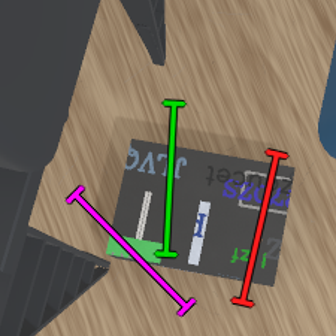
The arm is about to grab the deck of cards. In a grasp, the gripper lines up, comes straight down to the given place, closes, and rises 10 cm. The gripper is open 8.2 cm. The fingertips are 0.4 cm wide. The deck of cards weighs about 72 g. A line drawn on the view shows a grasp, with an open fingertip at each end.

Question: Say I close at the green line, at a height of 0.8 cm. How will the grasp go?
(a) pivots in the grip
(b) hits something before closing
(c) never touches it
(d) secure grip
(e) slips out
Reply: b
